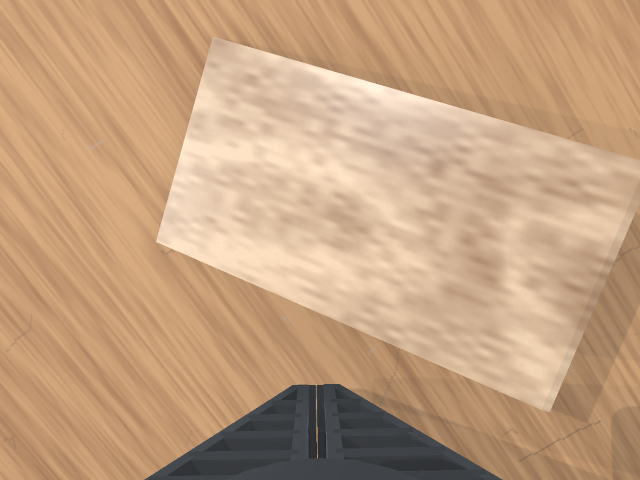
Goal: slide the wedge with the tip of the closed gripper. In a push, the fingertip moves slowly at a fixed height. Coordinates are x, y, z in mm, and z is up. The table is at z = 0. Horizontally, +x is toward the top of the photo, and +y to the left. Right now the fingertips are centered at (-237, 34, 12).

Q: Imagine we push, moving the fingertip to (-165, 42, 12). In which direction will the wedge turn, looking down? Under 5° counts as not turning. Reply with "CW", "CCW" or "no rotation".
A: CW

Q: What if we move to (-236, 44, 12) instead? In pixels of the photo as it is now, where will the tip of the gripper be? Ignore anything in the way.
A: (280, 393)
